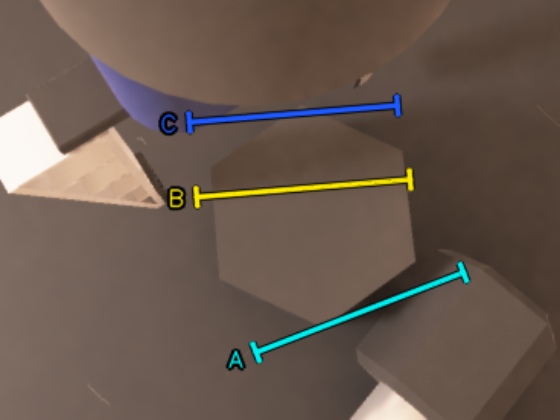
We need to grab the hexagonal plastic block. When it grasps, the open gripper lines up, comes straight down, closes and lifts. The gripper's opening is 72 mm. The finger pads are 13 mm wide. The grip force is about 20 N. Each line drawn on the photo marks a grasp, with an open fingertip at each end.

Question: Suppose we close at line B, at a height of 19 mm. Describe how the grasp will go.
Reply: It's held firmly, and lifts cleanly.
